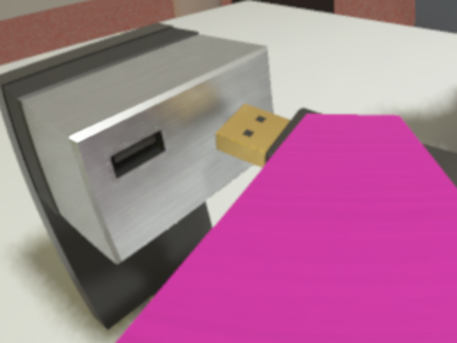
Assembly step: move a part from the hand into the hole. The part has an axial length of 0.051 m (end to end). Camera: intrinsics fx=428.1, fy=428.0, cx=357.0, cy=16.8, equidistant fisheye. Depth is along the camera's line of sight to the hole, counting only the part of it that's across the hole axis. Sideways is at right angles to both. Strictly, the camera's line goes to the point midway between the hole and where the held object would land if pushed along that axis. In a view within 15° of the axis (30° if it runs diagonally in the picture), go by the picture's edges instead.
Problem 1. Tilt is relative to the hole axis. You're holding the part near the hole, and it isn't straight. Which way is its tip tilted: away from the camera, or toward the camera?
toward
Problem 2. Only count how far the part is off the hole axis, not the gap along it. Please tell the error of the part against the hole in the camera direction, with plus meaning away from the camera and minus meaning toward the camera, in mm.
+16.7 mm
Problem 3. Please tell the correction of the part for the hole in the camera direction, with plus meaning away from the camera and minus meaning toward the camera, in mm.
-16.7 mm
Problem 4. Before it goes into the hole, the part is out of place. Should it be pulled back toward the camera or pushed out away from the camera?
Pulled back
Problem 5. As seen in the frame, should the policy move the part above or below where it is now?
Below
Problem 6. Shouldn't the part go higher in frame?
No
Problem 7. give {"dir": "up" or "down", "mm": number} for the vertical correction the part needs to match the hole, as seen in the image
{"dir": "down", "mm": 12.1}
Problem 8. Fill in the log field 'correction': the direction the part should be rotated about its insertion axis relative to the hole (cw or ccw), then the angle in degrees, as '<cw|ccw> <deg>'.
cw 4
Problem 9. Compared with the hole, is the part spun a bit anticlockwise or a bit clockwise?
anticlockwise
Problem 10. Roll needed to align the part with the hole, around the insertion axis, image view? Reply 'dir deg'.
cw 4
